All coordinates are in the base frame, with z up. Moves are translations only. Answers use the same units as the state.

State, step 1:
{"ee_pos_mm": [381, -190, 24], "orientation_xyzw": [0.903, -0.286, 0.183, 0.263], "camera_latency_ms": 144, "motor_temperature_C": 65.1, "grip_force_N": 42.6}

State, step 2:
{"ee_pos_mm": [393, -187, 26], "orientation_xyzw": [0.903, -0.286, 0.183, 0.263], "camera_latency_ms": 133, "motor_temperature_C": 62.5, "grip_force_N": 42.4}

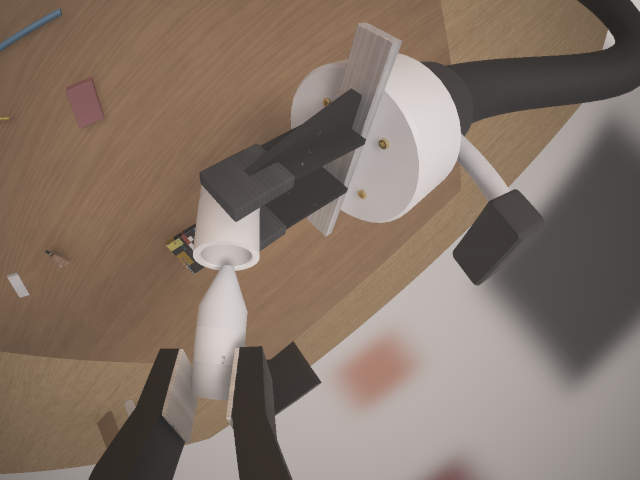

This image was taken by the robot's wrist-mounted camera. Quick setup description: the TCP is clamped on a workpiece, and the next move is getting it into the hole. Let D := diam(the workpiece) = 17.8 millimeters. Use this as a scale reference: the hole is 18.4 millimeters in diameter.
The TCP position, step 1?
[381, -190, 24]
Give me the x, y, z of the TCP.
[393, -187, 26]
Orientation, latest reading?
[0.903, -0.286, 0.183, 0.263]
